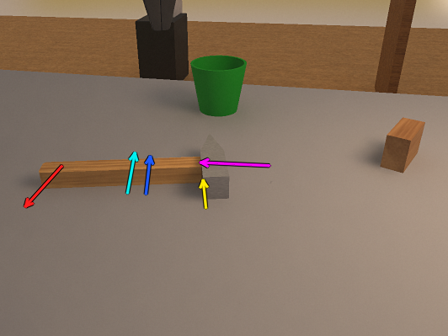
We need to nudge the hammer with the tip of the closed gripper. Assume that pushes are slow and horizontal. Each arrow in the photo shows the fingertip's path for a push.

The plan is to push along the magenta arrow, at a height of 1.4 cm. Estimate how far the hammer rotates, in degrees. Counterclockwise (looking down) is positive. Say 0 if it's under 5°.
18
